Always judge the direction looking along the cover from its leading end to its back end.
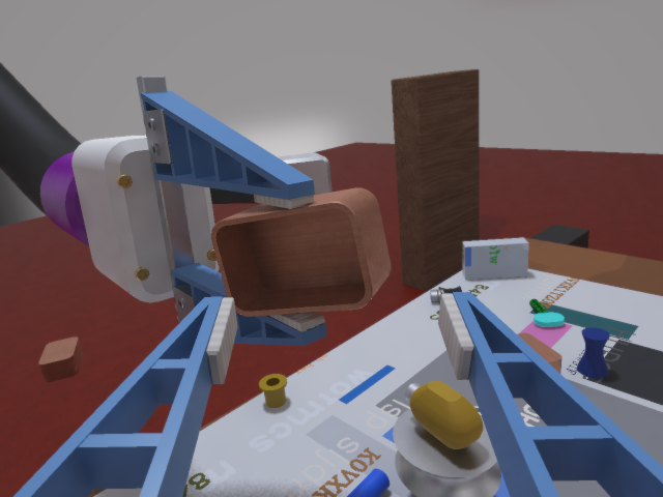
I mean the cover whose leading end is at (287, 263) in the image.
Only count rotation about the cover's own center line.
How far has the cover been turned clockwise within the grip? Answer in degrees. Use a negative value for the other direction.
-9
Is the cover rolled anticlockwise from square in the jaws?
yes
